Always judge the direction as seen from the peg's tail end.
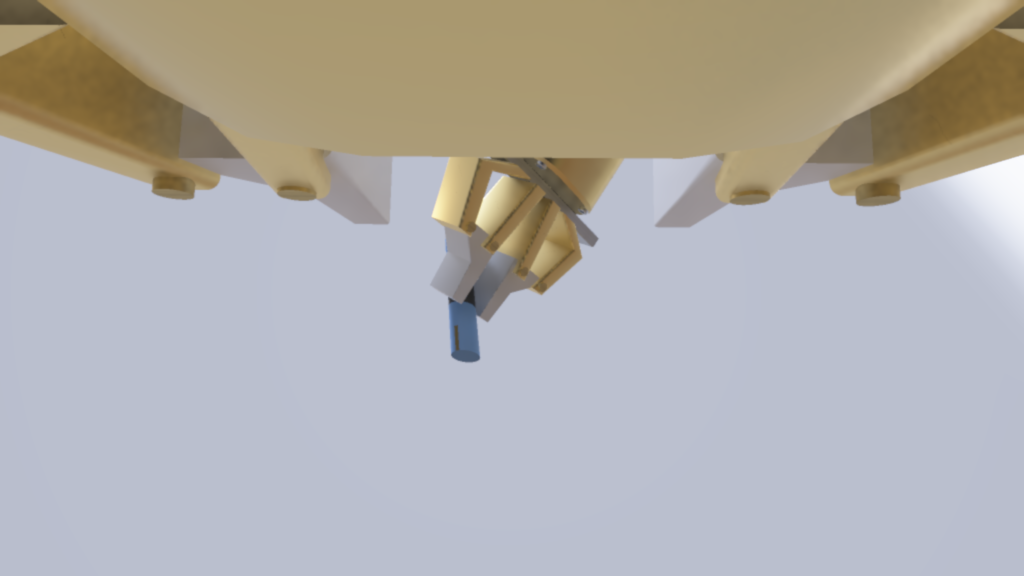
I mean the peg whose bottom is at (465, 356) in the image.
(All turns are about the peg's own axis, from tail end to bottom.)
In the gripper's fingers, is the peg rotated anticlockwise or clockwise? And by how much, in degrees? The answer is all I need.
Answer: Clockwise, 24 deg
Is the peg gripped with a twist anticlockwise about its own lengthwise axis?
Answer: No
